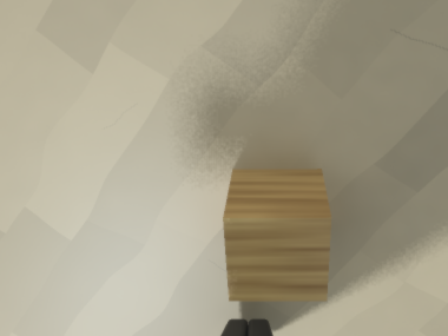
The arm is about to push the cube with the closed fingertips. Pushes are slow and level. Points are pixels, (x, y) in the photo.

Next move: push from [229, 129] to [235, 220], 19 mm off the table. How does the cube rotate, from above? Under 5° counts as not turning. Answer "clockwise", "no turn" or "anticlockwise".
anticlockwise

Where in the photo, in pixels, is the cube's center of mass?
[277, 231]

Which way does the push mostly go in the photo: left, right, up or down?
down
